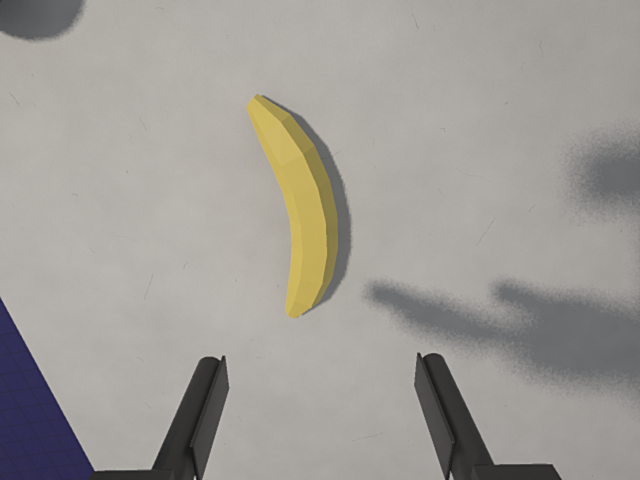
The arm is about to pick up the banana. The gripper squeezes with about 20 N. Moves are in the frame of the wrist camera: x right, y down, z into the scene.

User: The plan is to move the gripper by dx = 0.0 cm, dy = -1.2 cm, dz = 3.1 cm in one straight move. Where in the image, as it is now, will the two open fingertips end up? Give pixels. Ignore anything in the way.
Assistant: [243, 320] and [397, 318]

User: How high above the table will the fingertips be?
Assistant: 7.7 cm

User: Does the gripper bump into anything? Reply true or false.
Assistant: false

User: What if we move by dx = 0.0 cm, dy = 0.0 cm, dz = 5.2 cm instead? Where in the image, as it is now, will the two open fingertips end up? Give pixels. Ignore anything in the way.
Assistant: [252, 335] and [389, 333]

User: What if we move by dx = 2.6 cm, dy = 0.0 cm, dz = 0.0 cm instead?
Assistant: [298, 371] and [486, 369]

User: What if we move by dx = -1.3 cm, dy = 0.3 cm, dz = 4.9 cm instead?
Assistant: [225, 342] and [363, 340]

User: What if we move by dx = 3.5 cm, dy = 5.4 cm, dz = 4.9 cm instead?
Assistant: [323, 448] and [462, 446]
